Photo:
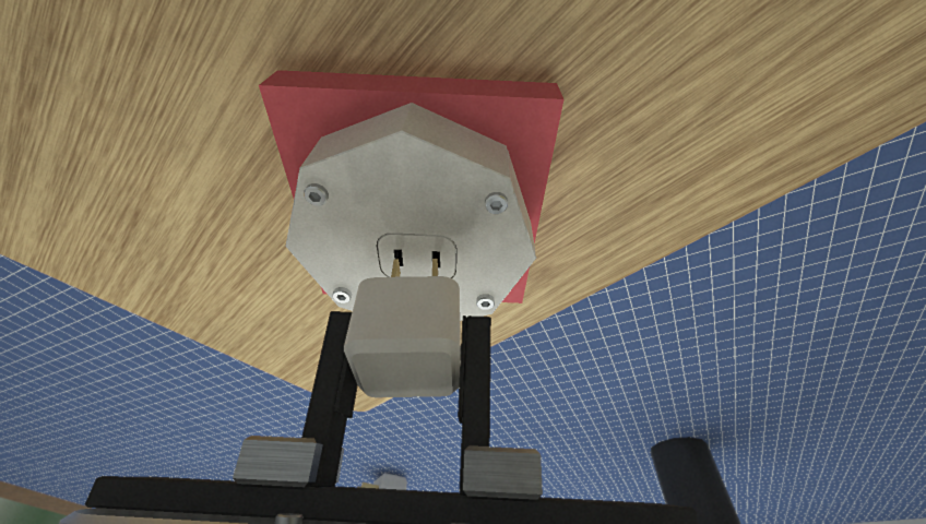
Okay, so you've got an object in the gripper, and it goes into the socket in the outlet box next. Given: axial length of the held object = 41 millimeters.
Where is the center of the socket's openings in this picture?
[417, 258]
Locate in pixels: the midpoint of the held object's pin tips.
[416, 265]
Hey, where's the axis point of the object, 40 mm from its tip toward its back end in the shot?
[405, 373]
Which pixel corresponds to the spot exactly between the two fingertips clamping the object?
[412, 321]
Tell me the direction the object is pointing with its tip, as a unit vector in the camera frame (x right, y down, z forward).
[-0.02, -0.70, 0.72]
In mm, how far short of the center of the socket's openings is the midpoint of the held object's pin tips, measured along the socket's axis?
2.6 mm
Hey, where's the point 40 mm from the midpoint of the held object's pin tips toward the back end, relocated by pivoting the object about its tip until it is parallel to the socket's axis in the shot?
[397, 371]
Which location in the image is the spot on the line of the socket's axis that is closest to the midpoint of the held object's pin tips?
[416, 264]
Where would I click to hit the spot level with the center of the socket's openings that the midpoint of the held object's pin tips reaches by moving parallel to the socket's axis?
[417, 259]
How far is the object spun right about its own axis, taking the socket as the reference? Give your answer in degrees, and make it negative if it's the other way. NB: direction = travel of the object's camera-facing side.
-2
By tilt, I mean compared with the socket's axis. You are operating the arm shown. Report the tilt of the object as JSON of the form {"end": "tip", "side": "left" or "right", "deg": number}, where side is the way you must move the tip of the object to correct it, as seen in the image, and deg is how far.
{"end": "tip", "side": "right", "deg": 3}
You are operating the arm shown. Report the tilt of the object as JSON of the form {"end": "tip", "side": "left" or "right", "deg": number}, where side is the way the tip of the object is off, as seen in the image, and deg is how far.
{"end": "tip", "side": "left", "deg": 3}
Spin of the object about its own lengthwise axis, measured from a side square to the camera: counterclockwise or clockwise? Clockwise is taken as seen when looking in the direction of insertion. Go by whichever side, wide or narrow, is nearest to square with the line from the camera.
Counterclockwise
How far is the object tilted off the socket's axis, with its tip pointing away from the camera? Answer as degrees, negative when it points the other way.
-1
